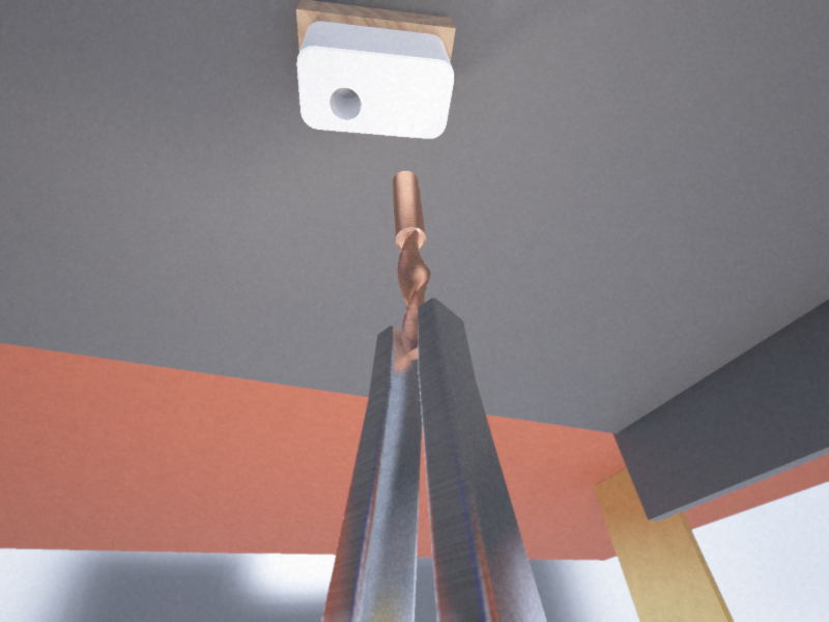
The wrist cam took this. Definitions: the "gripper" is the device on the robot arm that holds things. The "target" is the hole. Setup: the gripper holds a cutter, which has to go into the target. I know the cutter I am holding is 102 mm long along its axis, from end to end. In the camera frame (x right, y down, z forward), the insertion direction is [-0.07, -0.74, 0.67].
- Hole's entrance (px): (345,104)
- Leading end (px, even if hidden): (405,181)
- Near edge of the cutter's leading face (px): (405,172)
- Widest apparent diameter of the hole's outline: 34 px
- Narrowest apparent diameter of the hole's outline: 31 px
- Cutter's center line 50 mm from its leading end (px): (411,248)
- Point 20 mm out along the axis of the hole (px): (343,123)
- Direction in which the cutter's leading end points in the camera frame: [-0.07, -0.74, 0.67]
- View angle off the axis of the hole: 22°
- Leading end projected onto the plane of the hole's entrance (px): (403,159)
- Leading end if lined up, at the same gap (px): (343,125)
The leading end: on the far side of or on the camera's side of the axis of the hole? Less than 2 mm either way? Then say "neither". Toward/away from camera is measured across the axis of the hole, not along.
Far side
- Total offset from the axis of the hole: 38.5 mm
